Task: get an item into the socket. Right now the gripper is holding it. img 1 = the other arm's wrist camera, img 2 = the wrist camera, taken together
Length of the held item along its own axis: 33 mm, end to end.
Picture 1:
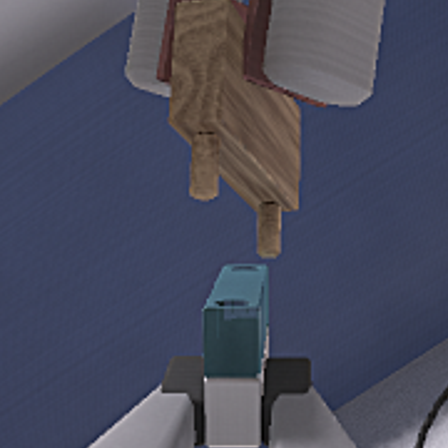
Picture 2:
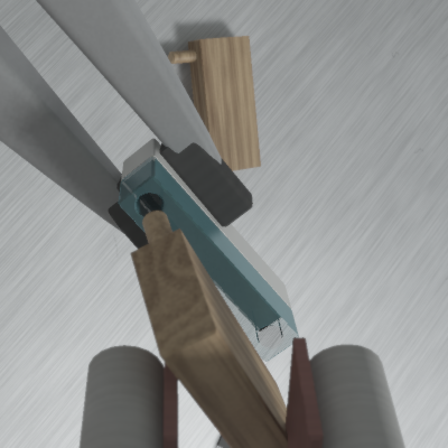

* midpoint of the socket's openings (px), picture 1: (239, 283)
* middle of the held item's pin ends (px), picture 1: (239, 229)
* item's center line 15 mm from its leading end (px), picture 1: (241, 150)
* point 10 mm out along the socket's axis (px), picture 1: (239, 230)
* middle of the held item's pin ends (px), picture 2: (195, 281)
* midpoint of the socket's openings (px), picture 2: (211, 273)
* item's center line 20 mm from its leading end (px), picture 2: (224, 363)
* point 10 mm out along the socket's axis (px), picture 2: (214, 297)
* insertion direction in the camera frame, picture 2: [0.00, -0.36, 0.93]
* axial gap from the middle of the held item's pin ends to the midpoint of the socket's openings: 10.7 mm
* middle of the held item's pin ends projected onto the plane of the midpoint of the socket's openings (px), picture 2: (193, 256)
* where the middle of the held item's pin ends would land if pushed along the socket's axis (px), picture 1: (239, 288)
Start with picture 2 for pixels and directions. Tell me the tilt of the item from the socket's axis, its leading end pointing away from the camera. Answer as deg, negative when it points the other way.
-18.9
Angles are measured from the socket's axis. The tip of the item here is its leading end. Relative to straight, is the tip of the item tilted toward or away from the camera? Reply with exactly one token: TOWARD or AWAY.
TOWARD
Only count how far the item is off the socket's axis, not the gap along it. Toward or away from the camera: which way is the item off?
Toward the camera
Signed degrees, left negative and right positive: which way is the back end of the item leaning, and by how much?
+11.5°
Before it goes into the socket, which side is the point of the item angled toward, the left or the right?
It's angled toward the left.
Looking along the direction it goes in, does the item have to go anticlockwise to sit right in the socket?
Yes
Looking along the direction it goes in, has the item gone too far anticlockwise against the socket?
No
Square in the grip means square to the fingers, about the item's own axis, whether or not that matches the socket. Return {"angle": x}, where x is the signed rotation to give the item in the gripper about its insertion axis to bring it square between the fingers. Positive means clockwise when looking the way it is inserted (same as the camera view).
{"angle": 22.8}
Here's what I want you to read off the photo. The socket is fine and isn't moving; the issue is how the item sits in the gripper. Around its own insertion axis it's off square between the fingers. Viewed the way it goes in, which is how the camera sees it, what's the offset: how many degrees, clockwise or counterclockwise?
22.8 degrees counterclockwise
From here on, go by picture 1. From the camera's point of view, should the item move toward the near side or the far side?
Toward the far side.
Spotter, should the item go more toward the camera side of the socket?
No
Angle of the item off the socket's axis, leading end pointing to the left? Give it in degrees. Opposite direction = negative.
2.2
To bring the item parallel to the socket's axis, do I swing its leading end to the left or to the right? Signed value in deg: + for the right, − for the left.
2.2
